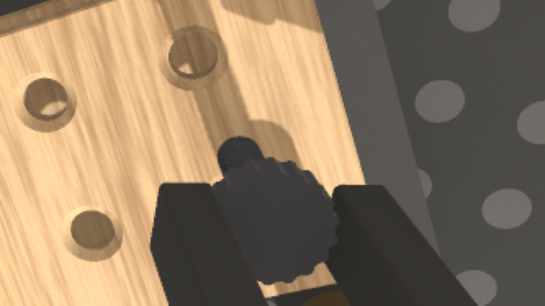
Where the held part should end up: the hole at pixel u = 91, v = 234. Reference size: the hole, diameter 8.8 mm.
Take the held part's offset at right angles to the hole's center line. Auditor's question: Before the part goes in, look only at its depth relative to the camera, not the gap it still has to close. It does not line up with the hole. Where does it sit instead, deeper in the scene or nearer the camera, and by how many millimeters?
Nearer the camera, 18.2 mm

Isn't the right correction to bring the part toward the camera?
No

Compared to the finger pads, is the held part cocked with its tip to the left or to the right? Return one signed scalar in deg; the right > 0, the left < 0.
8

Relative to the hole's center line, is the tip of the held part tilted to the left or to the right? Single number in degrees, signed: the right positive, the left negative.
-6

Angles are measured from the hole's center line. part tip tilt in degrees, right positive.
-6

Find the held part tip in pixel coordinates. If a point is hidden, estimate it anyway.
(238, 155)

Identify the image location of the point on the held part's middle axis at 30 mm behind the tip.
(270, 225)

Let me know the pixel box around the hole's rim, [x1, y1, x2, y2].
[69, 214, 113, 253]

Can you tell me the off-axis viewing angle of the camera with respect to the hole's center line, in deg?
26°

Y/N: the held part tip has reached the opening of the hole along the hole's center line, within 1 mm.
Yes

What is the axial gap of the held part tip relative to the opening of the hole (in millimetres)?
0.5 mm

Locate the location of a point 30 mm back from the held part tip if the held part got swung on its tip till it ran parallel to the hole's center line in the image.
(250, 223)
